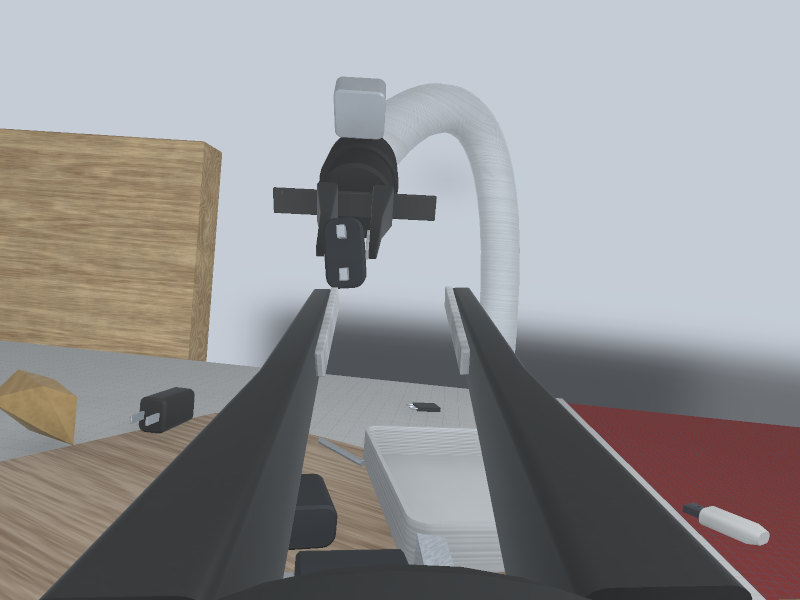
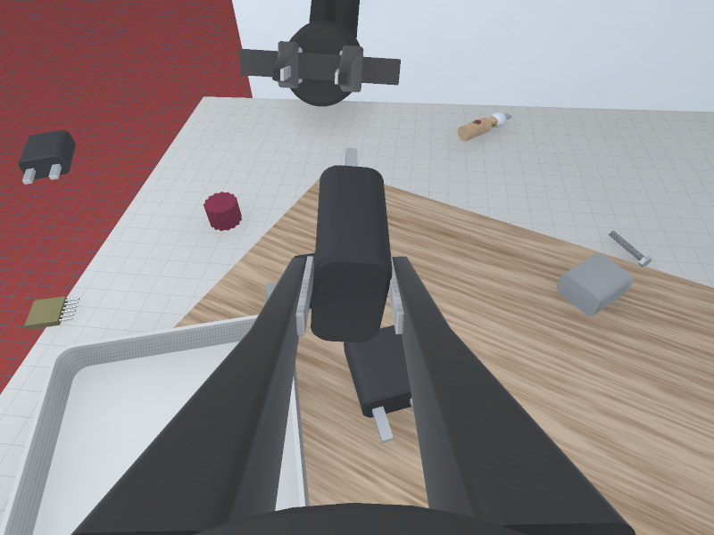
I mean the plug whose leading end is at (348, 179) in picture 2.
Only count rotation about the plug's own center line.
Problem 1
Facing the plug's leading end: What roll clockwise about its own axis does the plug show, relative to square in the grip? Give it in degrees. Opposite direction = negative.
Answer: -6
